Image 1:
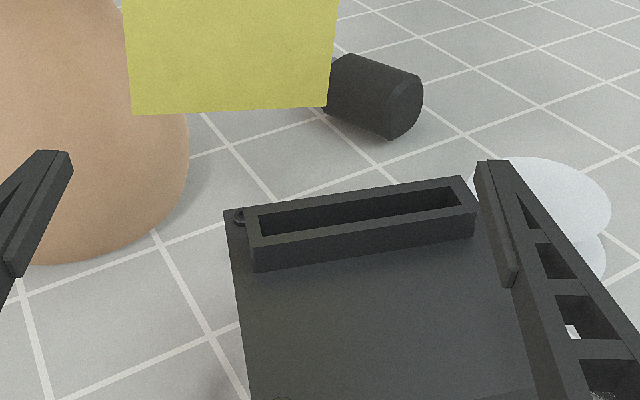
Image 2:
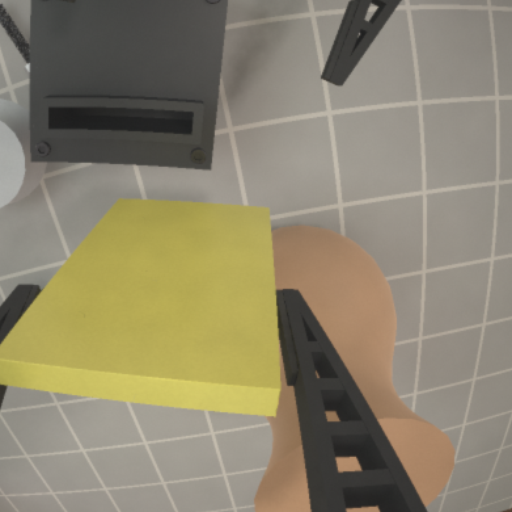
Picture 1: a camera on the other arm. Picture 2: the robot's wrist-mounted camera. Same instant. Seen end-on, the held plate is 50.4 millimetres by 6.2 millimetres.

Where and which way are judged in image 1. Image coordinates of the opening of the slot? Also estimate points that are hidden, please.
(360, 210)
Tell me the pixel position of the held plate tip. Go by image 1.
(231, 105)
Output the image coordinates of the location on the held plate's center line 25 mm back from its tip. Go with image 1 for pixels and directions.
(232, 12)
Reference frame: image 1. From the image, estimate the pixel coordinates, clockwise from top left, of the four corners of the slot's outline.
(257, 215), (450, 185), (462, 205), (262, 236)
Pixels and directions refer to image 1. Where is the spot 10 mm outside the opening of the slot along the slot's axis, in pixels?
(361, 179)
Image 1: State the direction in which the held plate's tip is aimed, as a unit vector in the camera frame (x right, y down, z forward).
[-0.10, 0.79, 0.61]
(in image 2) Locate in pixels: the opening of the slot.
(119, 119)
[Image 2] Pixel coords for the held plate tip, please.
(192, 210)
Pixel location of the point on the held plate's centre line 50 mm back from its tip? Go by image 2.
(167, 278)
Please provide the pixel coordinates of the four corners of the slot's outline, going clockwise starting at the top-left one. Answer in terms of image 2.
(48, 106), (193, 112), (191, 134), (48, 129)
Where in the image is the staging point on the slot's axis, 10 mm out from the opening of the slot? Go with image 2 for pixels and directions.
(114, 123)
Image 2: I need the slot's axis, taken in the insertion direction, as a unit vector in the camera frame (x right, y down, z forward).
[0.01, -0.55, 0.84]
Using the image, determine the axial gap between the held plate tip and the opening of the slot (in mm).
20 mm
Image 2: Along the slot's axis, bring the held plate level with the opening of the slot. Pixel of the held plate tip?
(193, 192)
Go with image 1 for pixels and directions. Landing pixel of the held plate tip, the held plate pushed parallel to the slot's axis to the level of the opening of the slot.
(239, 168)
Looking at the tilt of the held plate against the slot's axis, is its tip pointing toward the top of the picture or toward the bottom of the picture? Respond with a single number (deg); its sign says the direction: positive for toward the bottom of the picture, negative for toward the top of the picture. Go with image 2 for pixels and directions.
0.6
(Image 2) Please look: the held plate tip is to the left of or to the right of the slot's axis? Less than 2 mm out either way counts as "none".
Right
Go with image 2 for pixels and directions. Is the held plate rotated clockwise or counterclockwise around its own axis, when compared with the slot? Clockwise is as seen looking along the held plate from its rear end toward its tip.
Counterclockwise
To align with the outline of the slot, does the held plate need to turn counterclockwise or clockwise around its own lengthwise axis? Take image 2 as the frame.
Clockwise
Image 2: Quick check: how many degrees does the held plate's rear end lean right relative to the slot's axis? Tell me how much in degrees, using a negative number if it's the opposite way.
-6.8
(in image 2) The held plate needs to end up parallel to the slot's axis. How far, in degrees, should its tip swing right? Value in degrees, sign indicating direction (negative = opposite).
-6.8
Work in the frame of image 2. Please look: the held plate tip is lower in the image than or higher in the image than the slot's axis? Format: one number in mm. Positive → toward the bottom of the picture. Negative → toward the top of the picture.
28
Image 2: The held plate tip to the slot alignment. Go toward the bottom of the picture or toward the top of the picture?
Up
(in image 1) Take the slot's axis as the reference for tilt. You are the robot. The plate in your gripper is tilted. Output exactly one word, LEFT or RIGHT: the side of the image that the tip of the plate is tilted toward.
LEFT
